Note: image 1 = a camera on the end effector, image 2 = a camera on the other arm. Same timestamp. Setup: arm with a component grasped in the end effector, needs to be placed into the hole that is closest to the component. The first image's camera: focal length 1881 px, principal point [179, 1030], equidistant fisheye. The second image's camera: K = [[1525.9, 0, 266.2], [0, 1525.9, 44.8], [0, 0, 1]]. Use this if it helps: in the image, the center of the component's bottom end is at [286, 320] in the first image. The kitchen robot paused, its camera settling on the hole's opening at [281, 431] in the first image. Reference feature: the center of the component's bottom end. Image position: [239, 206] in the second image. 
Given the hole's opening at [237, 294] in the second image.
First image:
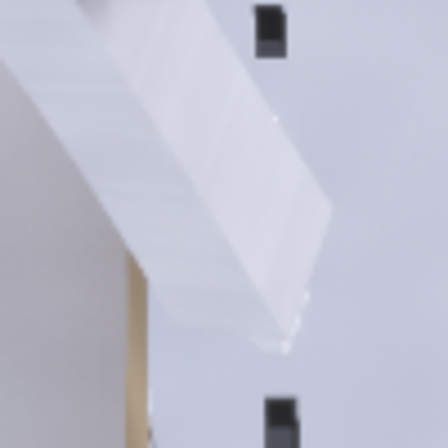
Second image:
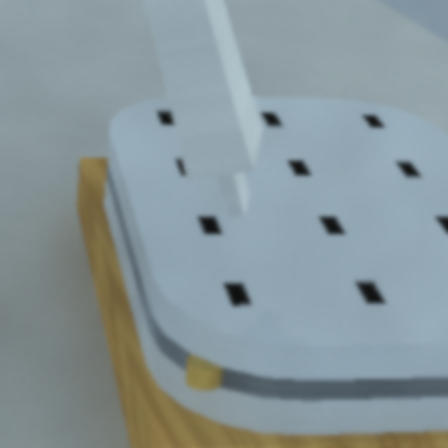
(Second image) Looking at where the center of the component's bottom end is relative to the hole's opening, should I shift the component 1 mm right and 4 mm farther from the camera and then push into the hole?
Not yet. That move goes the wrong way. Swing the component's upper end 19° right and 6° farther from the camera, pivoting on its lower end. Turn it 19° counterclockwise, as seen from its upper end. Move the component 1 mm right and 4 mm closer to the camera. Then guide it straight in.
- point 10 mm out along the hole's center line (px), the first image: [288, 372]
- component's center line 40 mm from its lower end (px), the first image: [96, 16]
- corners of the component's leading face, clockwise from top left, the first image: [284, 285], [310, 289], [288, 355], [262, 351]
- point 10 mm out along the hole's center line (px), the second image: [244, 228]
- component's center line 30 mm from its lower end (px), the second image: [187, 12]
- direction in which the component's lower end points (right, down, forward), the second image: [0.22, 0.89, 0.39]
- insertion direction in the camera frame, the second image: [-0.10, 0.94, 0.32]
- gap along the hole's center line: 12 mm
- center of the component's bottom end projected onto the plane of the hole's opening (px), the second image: [231, 280]
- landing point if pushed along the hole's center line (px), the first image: [279, 391]
